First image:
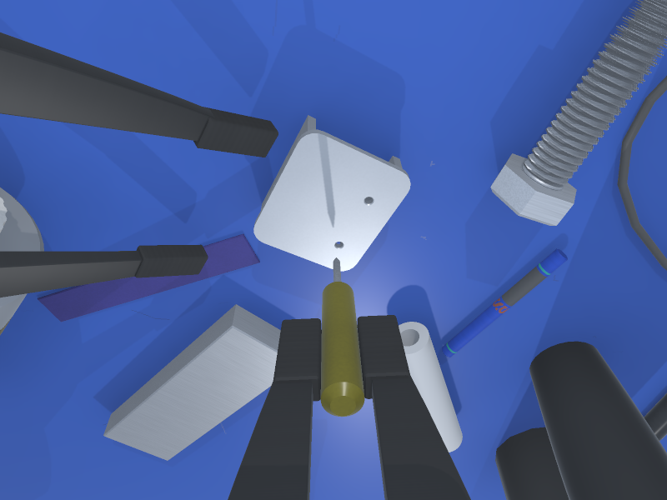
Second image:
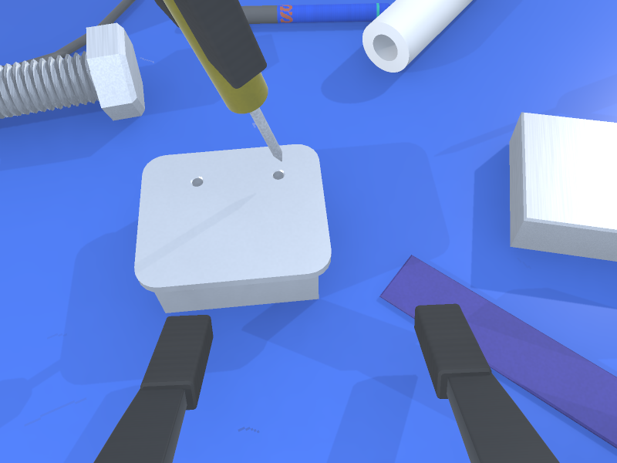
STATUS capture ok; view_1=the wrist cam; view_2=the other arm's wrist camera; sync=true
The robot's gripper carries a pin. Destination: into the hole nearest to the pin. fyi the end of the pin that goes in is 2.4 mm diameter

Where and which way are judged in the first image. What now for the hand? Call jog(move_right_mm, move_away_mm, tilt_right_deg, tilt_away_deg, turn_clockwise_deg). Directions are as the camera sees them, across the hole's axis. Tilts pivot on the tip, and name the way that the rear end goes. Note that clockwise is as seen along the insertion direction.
jog(1.2, -0.7, 0, 15, 0)
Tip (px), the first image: [336, 257]
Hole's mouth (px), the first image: [339, 245]
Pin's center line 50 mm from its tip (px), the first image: [339, 339]
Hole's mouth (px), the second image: [278, 174]
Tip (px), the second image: [281, 160]
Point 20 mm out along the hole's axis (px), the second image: [272, 119]
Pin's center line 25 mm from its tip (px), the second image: [249, 100]
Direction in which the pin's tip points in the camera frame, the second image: [0.23, 0.40, 0.89]
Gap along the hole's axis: 6.1 mm
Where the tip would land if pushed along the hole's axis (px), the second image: [283, 176]
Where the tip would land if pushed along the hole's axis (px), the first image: [335, 246]

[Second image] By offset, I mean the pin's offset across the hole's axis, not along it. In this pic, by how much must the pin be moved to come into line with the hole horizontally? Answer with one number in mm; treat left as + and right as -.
+1.2 mm

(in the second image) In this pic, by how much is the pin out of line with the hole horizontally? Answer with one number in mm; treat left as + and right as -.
-1.2 mm
